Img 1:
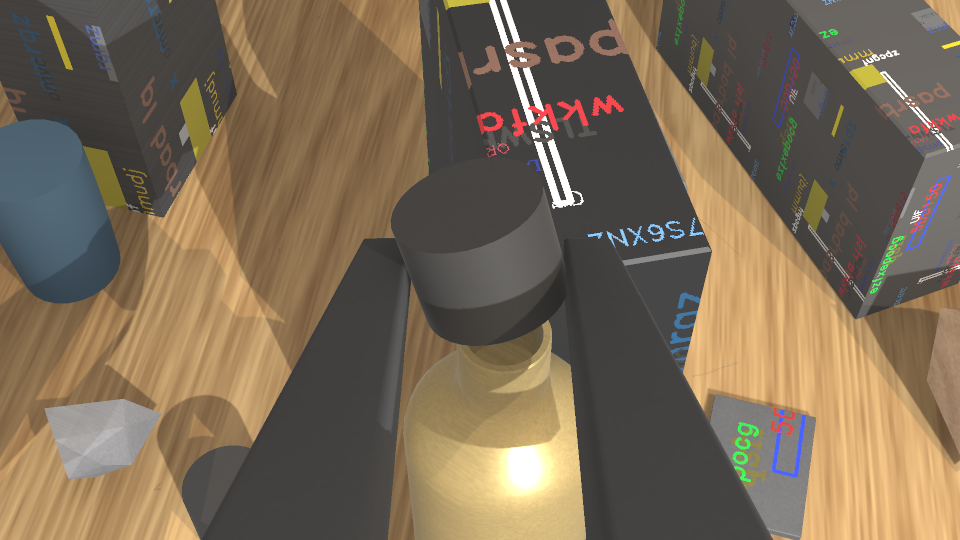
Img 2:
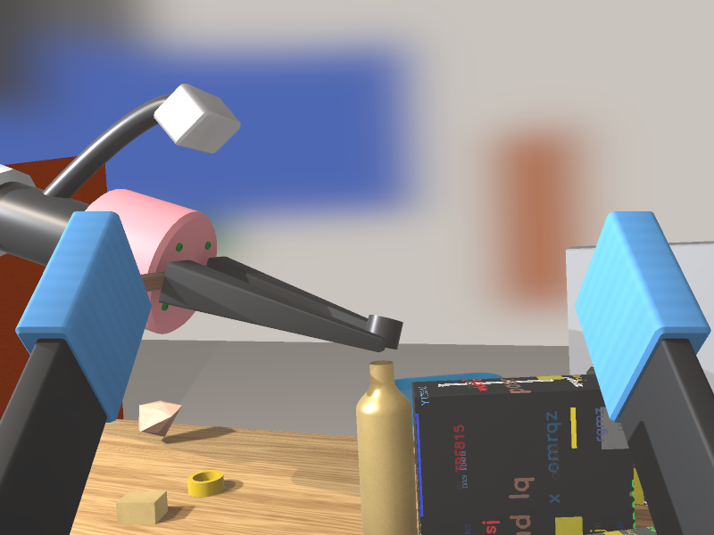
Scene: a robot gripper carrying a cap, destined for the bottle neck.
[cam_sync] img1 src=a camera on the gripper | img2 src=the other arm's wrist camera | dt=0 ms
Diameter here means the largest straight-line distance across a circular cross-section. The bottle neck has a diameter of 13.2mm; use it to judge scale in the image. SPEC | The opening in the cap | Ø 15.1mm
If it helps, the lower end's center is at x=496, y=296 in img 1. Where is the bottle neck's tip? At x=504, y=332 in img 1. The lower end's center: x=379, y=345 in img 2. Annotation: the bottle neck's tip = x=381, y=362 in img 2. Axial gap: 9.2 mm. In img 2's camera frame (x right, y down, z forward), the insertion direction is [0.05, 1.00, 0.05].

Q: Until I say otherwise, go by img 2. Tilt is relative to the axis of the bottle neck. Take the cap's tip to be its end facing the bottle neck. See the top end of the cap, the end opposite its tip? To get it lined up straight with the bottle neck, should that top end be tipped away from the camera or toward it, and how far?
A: Toward the camera, 12 degrees.

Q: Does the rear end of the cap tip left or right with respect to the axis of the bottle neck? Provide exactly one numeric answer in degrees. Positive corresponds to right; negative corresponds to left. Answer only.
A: 16

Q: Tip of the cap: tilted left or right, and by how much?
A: Left by 16°

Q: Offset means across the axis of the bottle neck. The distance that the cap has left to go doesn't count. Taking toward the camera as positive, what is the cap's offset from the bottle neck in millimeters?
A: -1.2 mm

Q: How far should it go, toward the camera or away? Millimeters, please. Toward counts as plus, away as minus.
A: +1.2 mm
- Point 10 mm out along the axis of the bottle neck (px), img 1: x=505, y=288
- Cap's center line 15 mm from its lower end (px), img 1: x=466, y=204
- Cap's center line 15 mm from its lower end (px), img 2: x=386, y=319
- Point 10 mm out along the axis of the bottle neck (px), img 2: x=380, y=344
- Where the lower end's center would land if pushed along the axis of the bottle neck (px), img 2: x=380, y=362
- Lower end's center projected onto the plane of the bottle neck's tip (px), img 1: x=496, y=336
